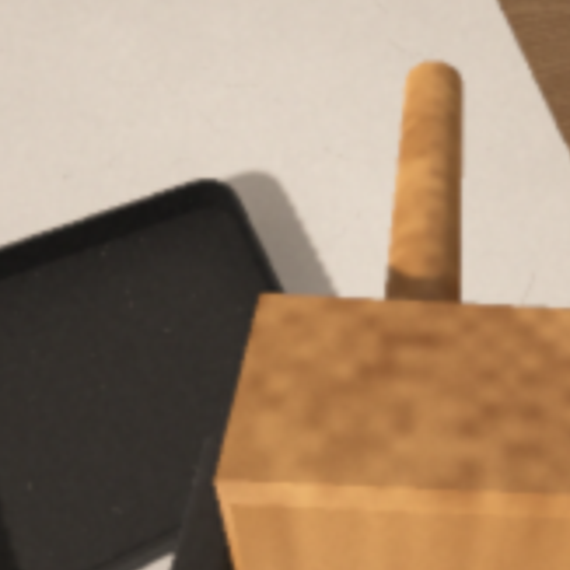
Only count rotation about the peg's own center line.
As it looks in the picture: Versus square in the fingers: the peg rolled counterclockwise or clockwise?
clockwise
